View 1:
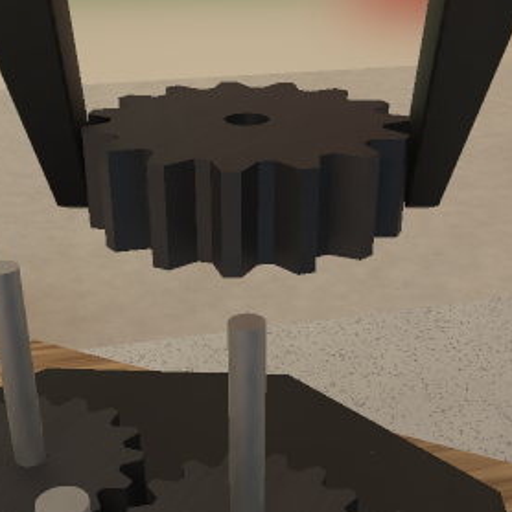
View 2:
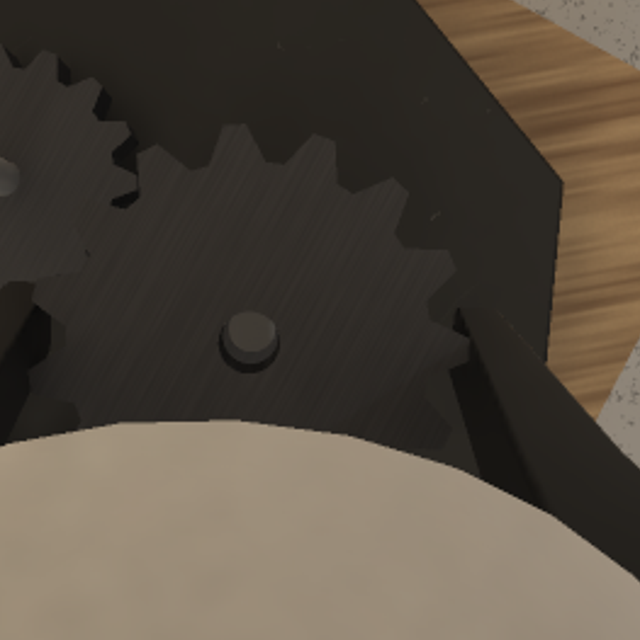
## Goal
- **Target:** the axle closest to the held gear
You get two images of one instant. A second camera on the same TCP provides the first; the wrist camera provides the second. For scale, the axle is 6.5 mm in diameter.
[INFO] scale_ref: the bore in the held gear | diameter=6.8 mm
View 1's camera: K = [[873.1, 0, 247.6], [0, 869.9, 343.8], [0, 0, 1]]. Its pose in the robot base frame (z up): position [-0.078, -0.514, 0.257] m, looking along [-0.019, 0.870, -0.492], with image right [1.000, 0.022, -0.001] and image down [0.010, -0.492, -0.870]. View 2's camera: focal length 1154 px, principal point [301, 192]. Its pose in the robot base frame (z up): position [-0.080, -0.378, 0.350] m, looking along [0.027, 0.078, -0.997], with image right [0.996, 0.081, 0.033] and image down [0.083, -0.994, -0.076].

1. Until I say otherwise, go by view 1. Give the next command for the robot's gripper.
It's lined up and straight, so slide it straight on.
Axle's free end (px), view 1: [246, 322]
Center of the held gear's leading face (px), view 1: [246, 211]
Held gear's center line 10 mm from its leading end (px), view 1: [246, 149]
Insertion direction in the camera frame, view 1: [0.00, 0.87, 0.49]
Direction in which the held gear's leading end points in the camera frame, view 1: [0.00, 0.87, 0.50]
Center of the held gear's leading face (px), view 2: [250, 335]
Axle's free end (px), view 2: [252, 328]
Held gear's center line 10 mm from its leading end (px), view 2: [249, 340]
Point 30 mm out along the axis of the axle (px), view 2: [249, 339]
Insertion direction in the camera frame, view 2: [-0.03, 0.08, 1.00]
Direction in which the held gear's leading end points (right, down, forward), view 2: [-0.03, 0.07, 1.00]
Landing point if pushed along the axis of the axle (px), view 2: [252, 329]
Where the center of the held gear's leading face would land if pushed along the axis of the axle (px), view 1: [246, 322]
